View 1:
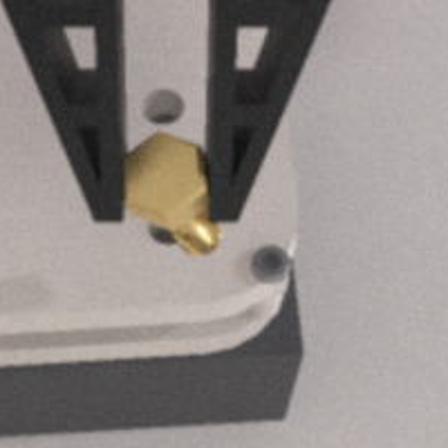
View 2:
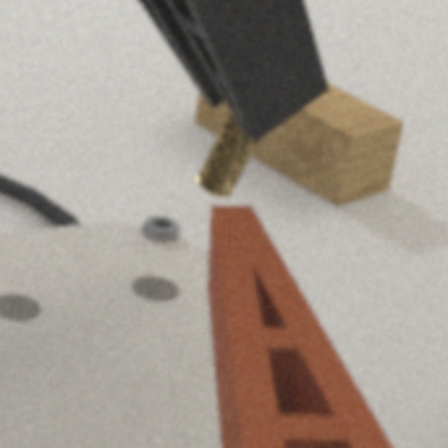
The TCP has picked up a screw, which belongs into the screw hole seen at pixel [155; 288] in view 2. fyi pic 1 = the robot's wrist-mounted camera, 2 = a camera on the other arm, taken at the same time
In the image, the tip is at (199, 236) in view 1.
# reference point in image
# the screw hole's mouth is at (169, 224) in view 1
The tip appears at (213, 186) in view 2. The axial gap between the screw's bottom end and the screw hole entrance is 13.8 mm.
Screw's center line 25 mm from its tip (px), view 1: (161, 174)
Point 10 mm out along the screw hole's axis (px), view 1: (166, 191)
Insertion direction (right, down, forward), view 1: [0.05, 0.41, 0.91]
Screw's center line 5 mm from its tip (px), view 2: (227, 160)
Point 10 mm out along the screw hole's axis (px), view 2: (164, 229)
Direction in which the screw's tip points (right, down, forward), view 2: [-0.36, 0.81, 0.46]
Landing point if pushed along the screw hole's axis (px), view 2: (200, 266)
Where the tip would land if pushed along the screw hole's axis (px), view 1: (200, 279)

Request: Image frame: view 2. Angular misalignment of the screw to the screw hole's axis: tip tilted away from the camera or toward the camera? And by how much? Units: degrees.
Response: Away, 2 deg

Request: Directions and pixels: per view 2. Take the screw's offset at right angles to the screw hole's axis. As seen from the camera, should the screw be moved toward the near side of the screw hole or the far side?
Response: near

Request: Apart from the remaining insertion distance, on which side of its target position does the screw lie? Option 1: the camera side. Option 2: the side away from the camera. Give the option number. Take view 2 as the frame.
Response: 2

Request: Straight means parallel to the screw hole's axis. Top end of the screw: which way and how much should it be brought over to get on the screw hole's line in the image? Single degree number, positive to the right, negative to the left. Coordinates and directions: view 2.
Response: -15°

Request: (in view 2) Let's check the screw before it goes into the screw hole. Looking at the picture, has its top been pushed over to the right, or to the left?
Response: Right
